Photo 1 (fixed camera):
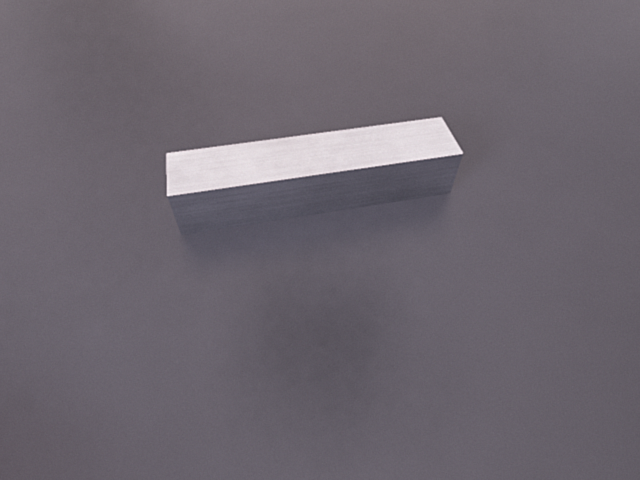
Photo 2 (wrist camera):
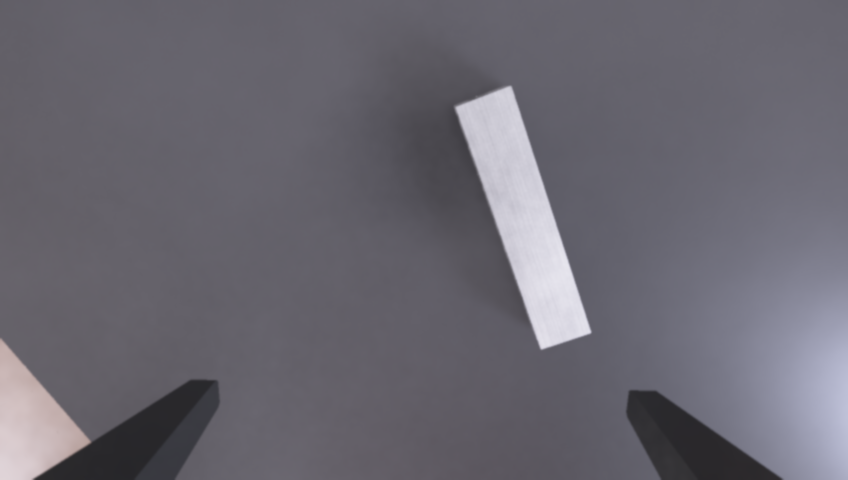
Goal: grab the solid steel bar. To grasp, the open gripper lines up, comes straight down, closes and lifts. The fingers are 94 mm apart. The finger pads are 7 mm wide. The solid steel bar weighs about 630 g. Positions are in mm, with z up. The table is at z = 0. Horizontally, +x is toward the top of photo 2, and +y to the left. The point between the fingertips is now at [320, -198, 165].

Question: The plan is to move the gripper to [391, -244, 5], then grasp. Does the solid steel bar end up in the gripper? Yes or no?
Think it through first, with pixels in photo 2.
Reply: Open fingertips: [424, 81] and [623, 85]
Their height above the table: 5 mm
Way in: clear.
The fingers overlap it by 20 mm from their tips.
They only catch its edge, so the first finger pushes it aside.
Answer: No
